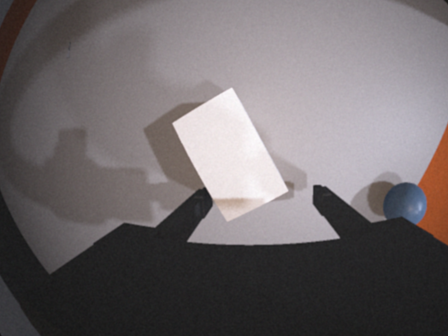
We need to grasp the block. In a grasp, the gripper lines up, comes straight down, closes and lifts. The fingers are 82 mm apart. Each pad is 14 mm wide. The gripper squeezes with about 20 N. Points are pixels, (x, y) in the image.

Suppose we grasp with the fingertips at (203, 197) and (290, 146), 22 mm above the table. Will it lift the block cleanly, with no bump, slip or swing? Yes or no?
Yes
